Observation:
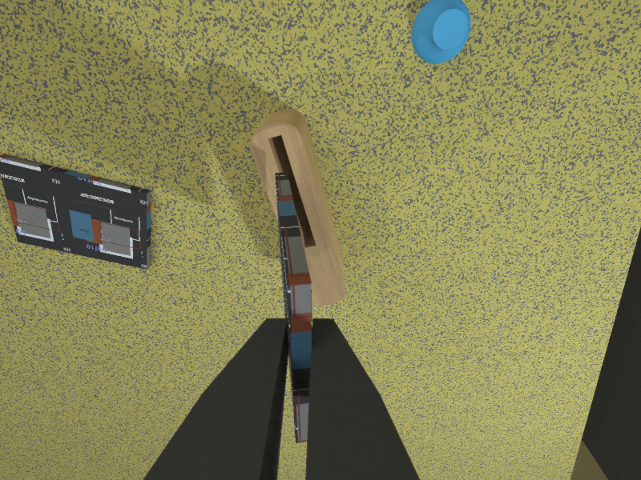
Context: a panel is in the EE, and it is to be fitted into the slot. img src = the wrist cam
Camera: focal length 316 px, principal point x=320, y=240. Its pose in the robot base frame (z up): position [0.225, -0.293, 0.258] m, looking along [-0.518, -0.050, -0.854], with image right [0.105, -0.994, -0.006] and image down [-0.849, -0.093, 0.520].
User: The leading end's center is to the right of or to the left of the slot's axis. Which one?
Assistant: left

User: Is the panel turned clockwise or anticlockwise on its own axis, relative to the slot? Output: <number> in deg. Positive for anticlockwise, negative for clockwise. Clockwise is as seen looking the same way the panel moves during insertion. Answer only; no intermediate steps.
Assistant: -15

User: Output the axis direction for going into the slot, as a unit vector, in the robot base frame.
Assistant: [0.00, 0.00, -1.00]

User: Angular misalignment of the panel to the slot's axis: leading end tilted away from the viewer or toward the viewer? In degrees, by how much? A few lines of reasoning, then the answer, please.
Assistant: If it were straight, the panel would be seen about 31° from end-on
It's seen about 27° from end-on
Its back end leans 31 - 27 = 4° toward the viewer, so its leading end points away from the viewer
Answer: 4 deg away

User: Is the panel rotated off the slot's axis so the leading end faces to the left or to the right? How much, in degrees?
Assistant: 8 deg left

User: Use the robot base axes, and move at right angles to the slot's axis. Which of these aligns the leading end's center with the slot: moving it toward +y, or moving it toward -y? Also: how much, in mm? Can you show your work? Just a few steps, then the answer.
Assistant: Move to the right ≈ 1.5 mm, along [-0.12, -0.99, 0.00]
Move away from the viewer ≈ -16.3 mm, along [-0.99, 0.12, 0.00]
y: 1.5 × -0.99 + -16.3 × 0.12 = -3.4 mm
Answer: 3.4 mm -y

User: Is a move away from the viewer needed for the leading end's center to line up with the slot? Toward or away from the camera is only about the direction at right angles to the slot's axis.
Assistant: no

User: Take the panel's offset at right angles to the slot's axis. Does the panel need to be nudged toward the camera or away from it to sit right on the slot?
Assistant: Toward it

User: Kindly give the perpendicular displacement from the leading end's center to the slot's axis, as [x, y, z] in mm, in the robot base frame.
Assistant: [16.0, -3.5, 0.0]
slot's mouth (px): x=294, y=197
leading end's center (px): x=284, y=232
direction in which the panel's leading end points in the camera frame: [-0.16, -0.47, 0.87]
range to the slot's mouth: 18.6 cm
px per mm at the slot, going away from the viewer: 1.6
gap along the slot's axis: 13.9 mm
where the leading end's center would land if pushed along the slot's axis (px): x=286, y=220
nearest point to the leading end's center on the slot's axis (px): x=292, y=207
